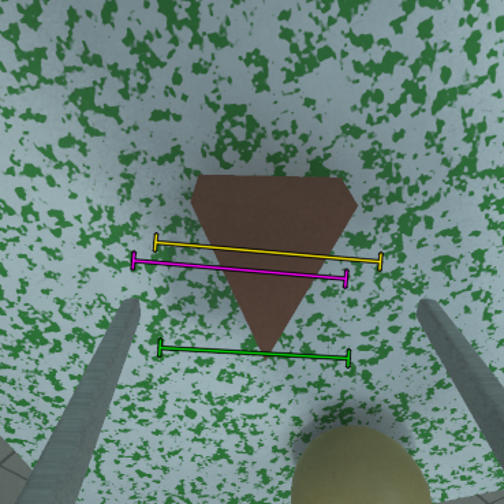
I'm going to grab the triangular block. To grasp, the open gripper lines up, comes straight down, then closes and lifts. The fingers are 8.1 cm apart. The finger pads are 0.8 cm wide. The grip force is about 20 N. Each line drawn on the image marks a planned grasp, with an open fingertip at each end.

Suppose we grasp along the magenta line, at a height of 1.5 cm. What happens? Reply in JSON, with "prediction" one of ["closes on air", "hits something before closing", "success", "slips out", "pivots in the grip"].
{"prediction": "success"}
